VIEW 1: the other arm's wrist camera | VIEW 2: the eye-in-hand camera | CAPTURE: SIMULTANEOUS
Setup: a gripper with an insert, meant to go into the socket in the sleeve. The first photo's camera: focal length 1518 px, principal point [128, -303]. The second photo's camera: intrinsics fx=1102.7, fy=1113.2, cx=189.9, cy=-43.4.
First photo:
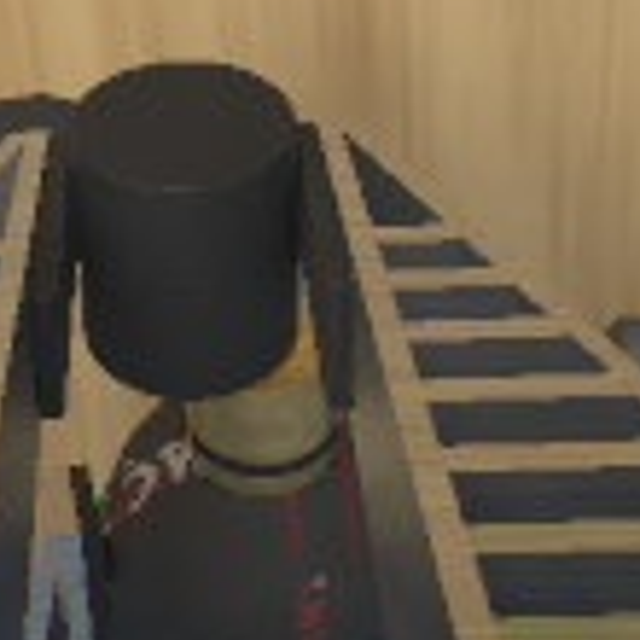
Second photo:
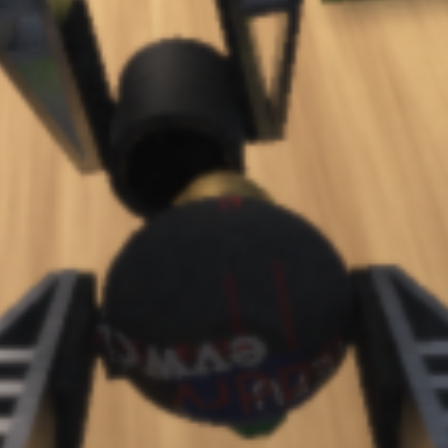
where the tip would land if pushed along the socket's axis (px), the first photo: [257, 297]
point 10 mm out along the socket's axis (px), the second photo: [174, 213]
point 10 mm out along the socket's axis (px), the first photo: [194, 401]
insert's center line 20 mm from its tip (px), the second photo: [227, 299]

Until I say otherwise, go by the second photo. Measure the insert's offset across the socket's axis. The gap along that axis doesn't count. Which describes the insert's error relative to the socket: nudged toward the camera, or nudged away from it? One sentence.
It's nudged away from the camera.

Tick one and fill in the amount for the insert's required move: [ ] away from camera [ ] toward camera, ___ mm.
Toward camera, 1.9 mm
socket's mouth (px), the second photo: [176, 173]
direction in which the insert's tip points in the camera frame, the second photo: [0.01, -0.43, 0.90]
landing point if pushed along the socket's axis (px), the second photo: [224, 183]
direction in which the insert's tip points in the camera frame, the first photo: [-0.05, -0.95, -0.31]
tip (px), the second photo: [225, 207]
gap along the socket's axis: 6.1 mm
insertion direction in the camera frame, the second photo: [0.01, -0.43, 0.90]
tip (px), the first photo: [259, 345]
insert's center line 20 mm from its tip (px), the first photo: [263, 494]
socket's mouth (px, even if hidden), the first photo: [191, 322]
